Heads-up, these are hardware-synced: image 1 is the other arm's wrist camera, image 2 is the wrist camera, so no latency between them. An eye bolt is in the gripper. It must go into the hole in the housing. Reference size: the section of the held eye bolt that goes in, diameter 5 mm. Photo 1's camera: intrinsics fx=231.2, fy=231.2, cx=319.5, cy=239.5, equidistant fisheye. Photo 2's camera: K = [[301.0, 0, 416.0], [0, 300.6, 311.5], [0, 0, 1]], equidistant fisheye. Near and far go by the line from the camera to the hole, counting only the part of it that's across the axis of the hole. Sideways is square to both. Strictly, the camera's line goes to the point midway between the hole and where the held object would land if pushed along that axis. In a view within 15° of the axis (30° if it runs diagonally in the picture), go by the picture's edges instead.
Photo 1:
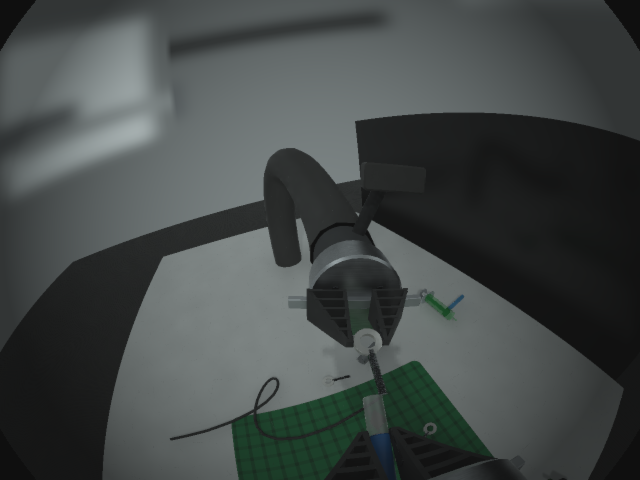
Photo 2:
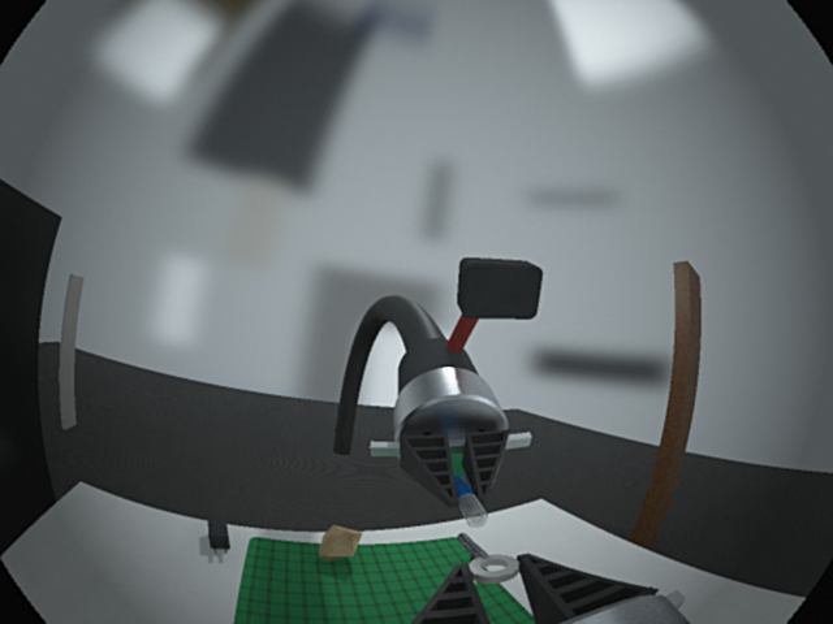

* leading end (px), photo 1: (383, 394)
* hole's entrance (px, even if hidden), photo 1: (372, 397)
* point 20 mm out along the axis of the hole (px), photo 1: (366, 365)
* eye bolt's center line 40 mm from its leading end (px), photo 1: (365, 334)
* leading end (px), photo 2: (461, 536)
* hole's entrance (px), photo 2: (477, 519)
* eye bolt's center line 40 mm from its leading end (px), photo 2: (500, 573)
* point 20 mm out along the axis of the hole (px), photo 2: (490, 540)
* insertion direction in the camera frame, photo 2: [-0.07, 0.19, 0.98]
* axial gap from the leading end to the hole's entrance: 3 mm
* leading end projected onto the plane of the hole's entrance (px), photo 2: (460, 533)
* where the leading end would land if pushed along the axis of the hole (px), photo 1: (384, 400)
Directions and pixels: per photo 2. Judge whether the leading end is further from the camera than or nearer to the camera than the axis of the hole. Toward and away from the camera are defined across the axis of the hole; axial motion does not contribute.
further
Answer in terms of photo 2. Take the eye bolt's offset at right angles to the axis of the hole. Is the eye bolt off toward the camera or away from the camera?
away from the camera
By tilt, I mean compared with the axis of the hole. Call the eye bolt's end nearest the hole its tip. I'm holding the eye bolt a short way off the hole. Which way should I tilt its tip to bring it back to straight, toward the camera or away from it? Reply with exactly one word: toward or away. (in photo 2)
toward
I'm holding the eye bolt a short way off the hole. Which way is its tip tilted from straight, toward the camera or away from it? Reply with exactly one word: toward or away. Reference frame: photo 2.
away
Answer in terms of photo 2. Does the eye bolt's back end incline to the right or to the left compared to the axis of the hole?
right
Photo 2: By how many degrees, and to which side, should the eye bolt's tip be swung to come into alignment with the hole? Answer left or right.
10 degrees, right
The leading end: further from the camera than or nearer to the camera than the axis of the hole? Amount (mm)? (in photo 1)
further, 9 mm
